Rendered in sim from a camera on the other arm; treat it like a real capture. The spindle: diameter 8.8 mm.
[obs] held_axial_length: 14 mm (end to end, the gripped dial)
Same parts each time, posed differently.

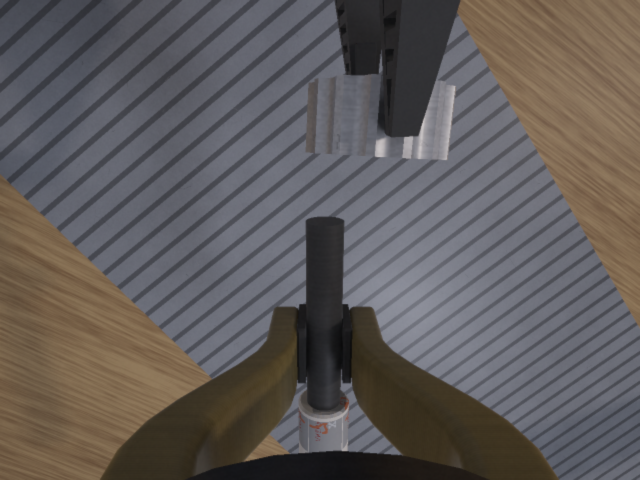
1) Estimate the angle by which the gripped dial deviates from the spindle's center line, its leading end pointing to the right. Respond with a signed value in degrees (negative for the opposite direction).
-2

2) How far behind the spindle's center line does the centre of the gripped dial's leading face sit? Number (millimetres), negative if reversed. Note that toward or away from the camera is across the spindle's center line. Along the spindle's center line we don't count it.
+1.1

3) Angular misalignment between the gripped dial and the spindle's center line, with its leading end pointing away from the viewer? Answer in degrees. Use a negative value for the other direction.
-5

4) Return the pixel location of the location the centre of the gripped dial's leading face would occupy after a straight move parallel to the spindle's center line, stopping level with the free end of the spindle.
x=372, y=220

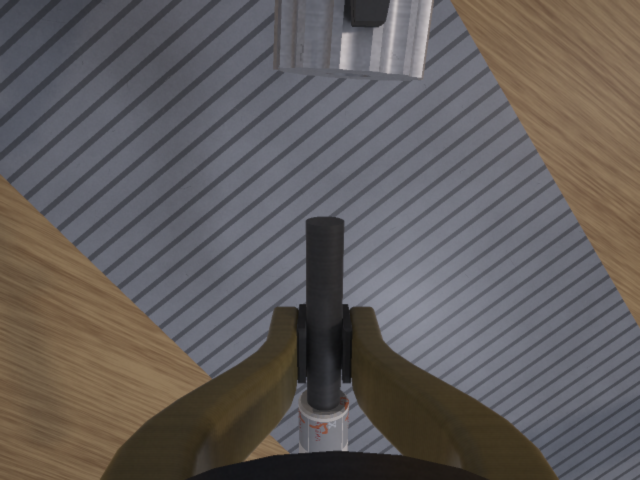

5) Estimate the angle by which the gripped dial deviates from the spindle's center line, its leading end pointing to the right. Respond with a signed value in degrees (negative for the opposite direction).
-4

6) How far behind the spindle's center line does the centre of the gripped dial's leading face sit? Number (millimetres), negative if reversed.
-0.4

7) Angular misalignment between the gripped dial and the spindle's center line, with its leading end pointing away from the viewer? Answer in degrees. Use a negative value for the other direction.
+1

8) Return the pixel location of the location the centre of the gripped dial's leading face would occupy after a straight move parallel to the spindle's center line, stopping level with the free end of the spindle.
x=344, y=221
